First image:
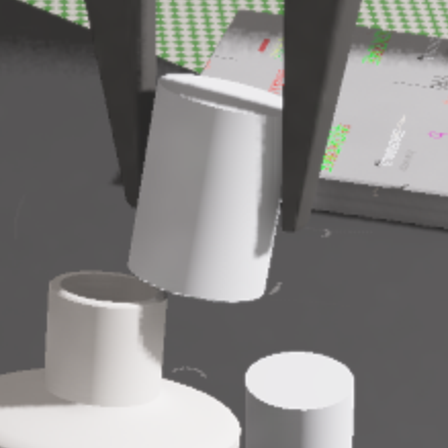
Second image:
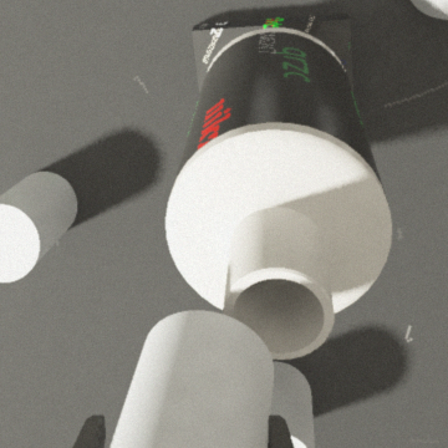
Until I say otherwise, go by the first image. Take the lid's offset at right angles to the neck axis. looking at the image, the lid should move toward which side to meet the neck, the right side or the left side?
the left side
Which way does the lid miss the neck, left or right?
right
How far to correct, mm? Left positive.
13 mm
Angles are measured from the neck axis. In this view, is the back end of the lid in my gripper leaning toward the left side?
No
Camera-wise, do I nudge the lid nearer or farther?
nearer
